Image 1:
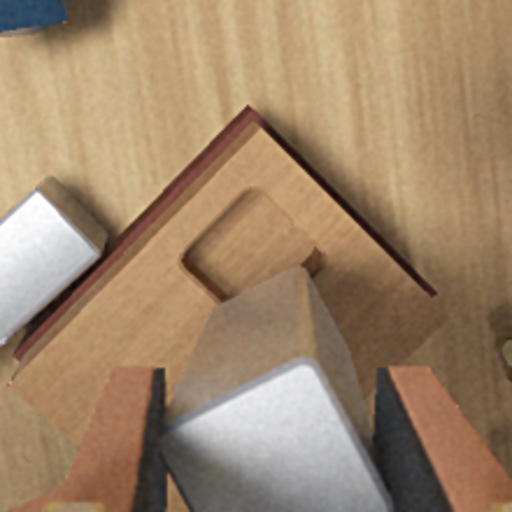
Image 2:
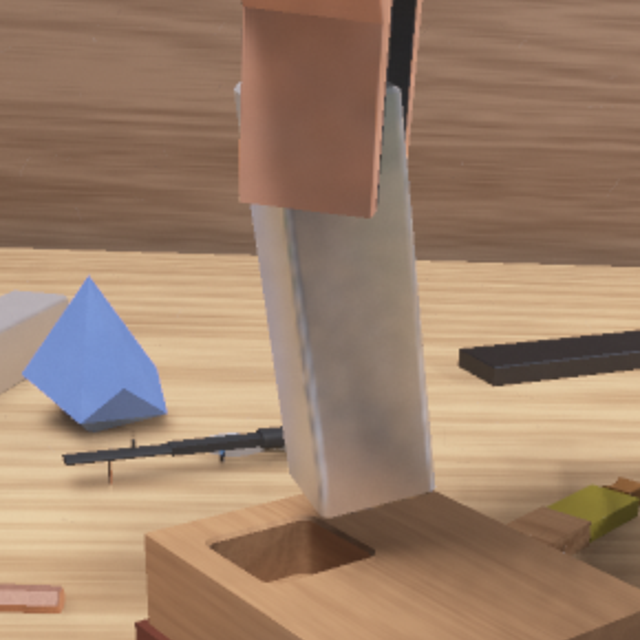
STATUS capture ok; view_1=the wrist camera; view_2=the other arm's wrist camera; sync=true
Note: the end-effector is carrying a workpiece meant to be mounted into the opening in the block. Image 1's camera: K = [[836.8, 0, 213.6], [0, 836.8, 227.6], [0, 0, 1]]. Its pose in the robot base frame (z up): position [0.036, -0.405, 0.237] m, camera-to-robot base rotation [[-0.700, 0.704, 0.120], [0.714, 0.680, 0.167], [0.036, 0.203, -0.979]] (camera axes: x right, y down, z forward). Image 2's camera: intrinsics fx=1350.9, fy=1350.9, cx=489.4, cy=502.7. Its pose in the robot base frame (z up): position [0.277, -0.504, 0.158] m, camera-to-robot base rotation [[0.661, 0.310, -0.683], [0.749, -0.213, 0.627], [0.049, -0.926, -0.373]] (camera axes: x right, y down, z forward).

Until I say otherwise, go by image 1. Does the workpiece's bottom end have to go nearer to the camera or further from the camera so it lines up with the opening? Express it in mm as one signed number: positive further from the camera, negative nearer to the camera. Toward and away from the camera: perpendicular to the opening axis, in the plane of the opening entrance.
-15
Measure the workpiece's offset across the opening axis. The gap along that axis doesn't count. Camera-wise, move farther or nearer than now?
Nearer
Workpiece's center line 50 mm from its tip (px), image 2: [334, 252]
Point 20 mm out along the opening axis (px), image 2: [289, 457]
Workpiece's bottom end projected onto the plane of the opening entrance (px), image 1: [272, 316]
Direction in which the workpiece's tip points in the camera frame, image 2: [0.06, 0.88, 0.48]
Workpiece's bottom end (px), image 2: [361, 483]
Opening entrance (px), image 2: [290, 547]
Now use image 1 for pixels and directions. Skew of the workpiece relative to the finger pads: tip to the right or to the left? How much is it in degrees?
Right, 5°
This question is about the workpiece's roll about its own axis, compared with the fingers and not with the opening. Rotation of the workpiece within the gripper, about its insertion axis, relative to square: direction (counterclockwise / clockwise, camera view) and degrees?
counterclockwise, 28°
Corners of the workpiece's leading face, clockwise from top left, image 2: [292, 474], [393, 449], [433, 492], [326, 520]
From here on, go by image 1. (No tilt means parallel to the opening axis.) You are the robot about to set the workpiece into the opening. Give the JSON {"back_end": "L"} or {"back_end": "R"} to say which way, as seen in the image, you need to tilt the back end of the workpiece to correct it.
{"back_end": "R"}
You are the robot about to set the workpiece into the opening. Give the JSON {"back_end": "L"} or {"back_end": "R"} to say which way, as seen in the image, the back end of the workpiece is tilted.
{"back_end": "L"}
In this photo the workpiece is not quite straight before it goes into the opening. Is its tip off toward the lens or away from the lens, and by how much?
Away from the lens, 8°
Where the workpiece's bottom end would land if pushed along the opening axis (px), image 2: [360, 542]
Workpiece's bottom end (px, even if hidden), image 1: [279, 334]
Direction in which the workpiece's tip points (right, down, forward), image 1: [0.09, -0.11, 0.99]
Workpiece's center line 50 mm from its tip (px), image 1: [275, 402]
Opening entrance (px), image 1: [252, 260]
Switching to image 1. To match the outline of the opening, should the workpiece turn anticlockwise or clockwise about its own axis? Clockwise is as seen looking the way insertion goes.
Anticlockwise
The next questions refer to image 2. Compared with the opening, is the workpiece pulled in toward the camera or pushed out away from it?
Pushed out
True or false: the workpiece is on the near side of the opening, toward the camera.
False
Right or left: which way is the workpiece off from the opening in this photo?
It's off to the right.
